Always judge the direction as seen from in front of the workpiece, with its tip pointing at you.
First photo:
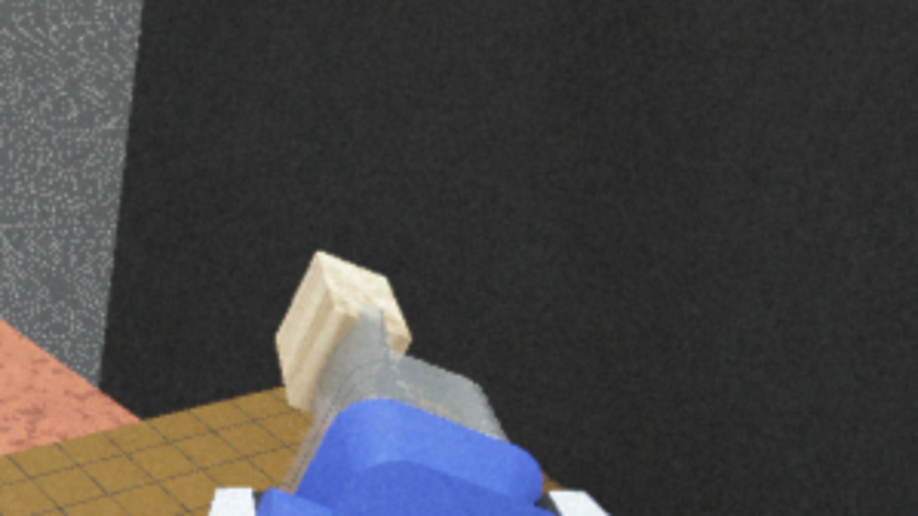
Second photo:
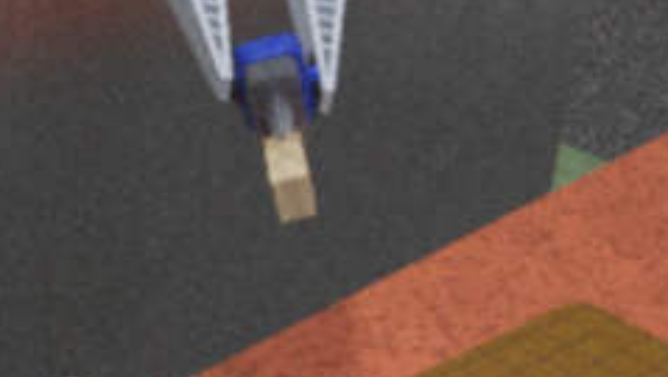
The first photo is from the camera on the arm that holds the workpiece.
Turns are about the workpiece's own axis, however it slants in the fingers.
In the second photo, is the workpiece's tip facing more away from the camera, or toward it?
Toward
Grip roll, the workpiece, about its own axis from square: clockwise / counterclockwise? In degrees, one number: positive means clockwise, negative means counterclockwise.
-22
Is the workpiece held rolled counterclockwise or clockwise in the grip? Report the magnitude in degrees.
22° counterclockwise
